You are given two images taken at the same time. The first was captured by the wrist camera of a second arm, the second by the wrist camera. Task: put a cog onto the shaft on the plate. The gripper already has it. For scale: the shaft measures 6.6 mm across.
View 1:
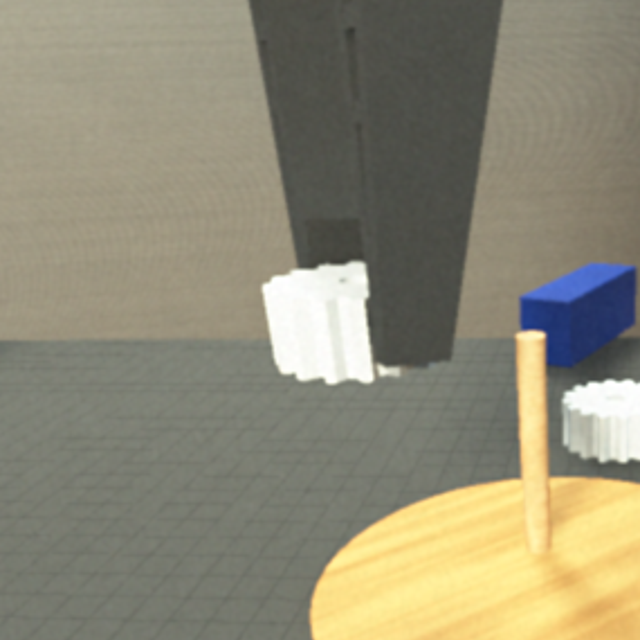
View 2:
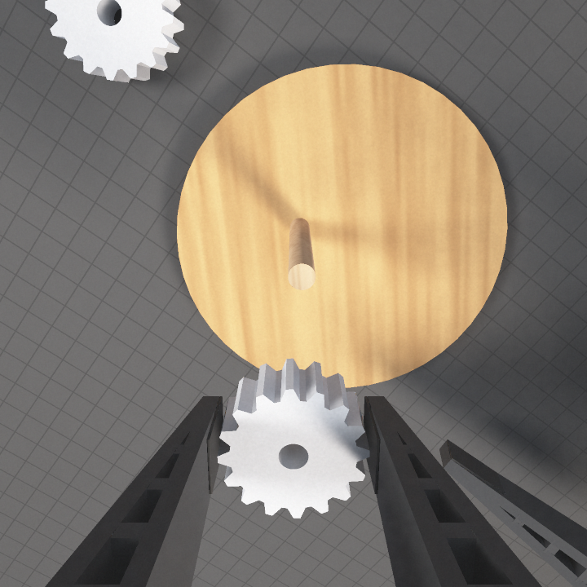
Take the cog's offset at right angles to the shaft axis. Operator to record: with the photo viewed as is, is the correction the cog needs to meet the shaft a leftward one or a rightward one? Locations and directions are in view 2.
Rightward
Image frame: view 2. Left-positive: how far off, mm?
3 mm
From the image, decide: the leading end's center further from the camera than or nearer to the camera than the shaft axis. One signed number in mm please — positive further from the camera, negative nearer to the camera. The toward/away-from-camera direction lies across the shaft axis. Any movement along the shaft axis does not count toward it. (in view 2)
38
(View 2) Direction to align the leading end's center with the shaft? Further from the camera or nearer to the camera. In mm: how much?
nearer, 38 mm
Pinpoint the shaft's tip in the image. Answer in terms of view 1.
(530, 335)
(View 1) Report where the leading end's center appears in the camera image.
(365, 354)
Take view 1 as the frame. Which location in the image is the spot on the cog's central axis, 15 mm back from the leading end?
(356, 281)
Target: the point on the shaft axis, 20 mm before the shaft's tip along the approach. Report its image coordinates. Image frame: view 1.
(526, 245)
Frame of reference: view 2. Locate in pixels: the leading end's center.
(293, 420)
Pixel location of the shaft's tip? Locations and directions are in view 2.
(301, 277)
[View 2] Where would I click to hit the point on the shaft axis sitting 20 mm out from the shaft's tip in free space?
(303, 306)
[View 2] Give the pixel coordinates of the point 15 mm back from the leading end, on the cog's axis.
(293, 455)
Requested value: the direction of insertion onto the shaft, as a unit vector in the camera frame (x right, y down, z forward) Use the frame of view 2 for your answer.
[0.00, -0.33, 0.94]
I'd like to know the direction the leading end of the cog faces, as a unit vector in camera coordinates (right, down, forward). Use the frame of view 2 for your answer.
[0.00, -0.33, 0.94]
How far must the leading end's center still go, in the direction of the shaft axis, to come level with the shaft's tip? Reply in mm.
2 mm
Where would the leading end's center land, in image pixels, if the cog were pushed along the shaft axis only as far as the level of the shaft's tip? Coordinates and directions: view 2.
(293, 415)
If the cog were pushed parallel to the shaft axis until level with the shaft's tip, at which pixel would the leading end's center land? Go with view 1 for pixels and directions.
(367, 365)
